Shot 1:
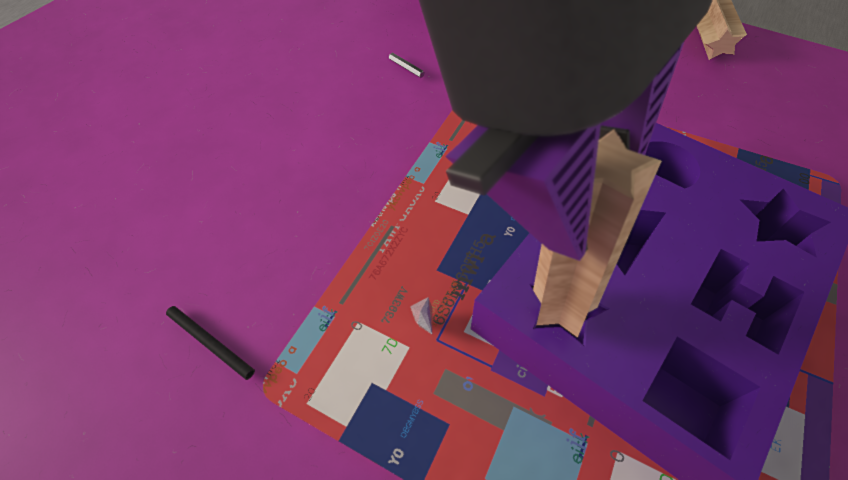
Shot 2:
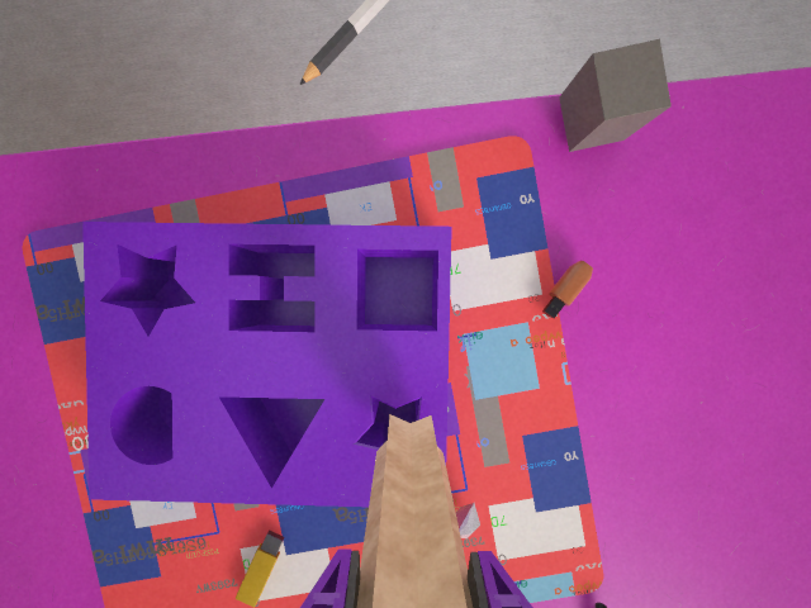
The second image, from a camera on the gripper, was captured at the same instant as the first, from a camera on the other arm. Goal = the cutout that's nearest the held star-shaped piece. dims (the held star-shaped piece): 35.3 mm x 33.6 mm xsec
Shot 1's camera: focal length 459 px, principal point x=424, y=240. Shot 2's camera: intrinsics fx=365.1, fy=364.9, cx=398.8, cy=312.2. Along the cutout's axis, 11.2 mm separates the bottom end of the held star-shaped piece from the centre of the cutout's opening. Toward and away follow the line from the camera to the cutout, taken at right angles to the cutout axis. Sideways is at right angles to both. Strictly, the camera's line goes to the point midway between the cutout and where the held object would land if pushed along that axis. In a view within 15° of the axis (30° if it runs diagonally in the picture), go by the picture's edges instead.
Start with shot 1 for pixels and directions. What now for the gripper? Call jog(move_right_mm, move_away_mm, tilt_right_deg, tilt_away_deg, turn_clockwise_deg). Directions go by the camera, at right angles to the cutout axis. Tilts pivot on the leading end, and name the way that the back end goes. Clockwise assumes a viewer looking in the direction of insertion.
jog(1.4, 8.2, 5, 0, 0)
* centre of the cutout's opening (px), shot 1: x=566, y=306
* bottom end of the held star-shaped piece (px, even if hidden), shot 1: x=562, y=308
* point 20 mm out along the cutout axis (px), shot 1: x=574, y=291
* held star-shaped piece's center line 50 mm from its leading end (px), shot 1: x=577, y=258
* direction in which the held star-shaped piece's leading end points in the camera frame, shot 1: [0.10, 0.58, 0.81]
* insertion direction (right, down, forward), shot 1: [0.03, 0.55, 0.84]
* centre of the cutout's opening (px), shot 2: x=395, y=431
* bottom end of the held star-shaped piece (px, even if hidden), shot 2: x=410, y=440
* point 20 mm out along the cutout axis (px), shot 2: x=393, y=445
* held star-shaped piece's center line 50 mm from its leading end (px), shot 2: x=412, y=500
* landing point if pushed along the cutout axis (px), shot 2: x=409, y=432
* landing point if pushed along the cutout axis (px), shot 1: x=557, y=316
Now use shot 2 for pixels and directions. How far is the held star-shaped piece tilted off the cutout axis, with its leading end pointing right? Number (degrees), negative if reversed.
-1
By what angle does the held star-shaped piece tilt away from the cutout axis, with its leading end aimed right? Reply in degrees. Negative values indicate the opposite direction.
-1
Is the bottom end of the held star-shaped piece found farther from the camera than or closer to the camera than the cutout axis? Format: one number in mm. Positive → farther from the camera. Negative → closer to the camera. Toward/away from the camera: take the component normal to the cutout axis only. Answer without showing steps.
0.5
